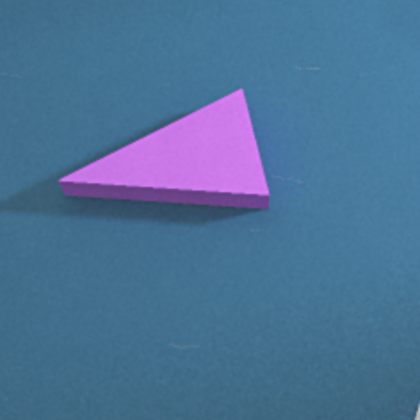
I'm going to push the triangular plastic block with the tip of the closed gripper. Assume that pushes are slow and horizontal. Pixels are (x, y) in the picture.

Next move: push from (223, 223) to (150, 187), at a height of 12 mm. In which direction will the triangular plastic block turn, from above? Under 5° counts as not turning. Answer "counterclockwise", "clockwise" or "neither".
clockwise
